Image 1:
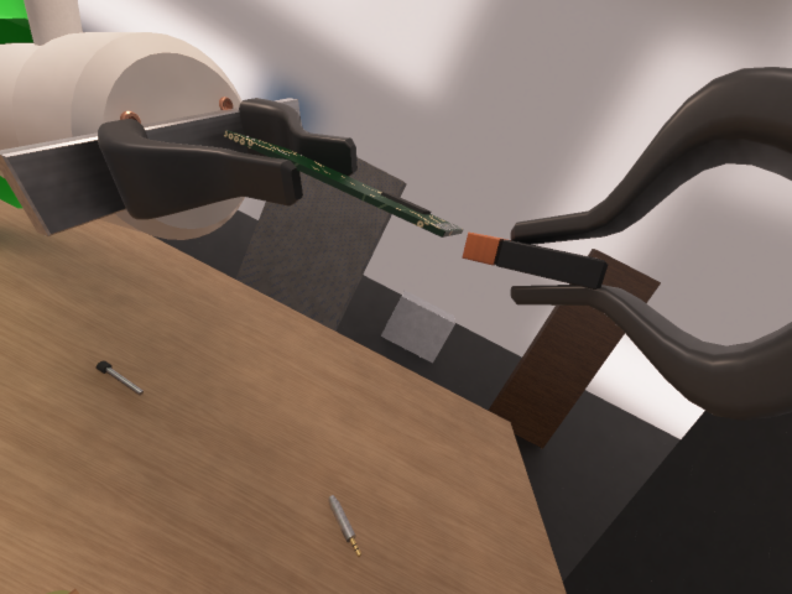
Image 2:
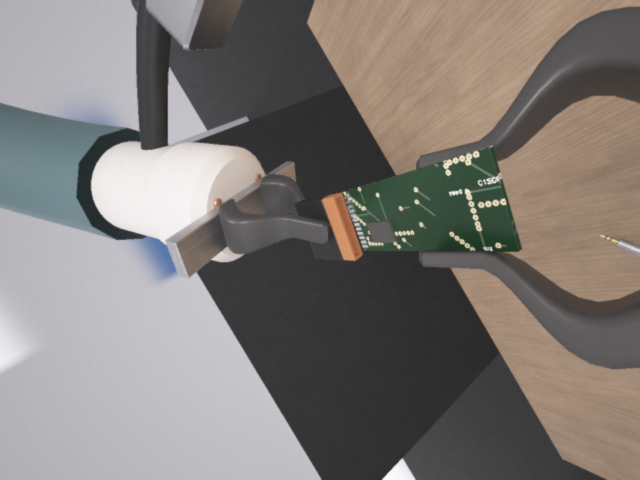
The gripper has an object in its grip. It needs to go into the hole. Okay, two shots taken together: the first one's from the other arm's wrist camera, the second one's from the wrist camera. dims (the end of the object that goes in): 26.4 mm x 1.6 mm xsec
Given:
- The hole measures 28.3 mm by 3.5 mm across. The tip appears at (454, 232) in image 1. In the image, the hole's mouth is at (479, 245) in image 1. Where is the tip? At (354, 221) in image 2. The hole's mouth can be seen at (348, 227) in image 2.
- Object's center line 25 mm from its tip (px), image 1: (371, 194)
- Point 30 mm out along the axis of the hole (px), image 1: (378, 223)
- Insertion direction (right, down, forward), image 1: [0.89, 0.26, -0.37]
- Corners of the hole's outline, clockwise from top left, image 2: (335, 198), (340, 196), (360, 253), (356, 257)
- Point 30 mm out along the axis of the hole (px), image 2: (408, 223)
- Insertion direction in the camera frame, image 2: [-0.67, 0.02, 0.75]
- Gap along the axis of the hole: 6 mm
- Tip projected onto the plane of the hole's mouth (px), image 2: (343, 222)
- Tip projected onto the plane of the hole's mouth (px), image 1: (478, 238)

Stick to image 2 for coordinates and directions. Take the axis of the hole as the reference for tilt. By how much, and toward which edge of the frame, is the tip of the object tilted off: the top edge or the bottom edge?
2° toward the bottom edge

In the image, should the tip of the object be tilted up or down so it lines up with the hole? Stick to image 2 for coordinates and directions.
up

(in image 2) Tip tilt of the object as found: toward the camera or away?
As found, the tip is tilted 14° away from the camera.

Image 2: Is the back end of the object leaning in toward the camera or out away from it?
toward

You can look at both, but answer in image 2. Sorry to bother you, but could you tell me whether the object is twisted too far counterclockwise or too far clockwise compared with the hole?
Clockwise

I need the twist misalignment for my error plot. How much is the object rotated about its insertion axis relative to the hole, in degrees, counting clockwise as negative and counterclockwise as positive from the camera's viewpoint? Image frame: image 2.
-2°

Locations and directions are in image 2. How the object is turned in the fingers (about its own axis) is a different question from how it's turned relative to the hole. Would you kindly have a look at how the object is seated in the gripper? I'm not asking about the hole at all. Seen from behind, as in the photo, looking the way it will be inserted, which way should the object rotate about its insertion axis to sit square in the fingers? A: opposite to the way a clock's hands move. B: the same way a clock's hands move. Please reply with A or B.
B

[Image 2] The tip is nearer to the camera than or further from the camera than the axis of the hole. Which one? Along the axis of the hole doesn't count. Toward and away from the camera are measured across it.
Nearer

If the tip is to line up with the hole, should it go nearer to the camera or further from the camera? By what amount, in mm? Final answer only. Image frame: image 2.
3 mm further

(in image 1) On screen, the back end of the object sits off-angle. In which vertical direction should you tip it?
Down

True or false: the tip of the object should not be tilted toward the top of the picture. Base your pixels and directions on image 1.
False
